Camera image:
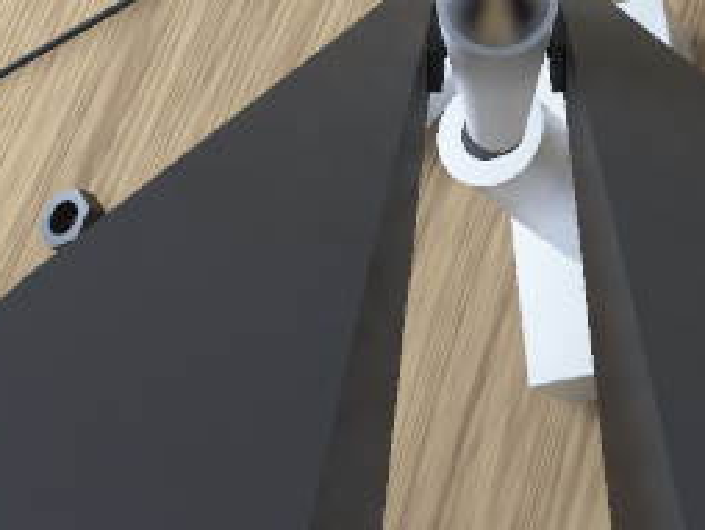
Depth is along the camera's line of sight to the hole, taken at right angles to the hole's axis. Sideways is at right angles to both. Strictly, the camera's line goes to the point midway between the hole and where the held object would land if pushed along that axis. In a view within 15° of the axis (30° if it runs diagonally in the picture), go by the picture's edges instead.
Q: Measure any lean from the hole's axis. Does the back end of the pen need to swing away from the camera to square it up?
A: Yes

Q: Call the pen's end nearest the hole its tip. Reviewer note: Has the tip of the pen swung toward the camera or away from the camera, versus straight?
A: The tip has swung 28° away from the camera.

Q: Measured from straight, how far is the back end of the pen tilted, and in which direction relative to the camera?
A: 28°, toward the camera

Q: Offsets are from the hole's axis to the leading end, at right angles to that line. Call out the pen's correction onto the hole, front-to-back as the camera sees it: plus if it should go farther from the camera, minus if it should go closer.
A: +9 mm

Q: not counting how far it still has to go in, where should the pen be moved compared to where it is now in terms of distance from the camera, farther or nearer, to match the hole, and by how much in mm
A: farther, 9 mm

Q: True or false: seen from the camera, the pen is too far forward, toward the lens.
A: True
